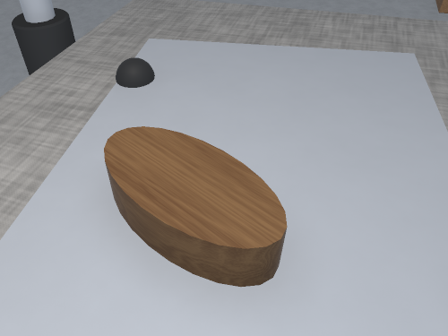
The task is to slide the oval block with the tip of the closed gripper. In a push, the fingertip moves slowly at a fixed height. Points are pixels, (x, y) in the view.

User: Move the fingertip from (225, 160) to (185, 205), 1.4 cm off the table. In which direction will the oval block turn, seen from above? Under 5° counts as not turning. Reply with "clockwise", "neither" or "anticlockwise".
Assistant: neither
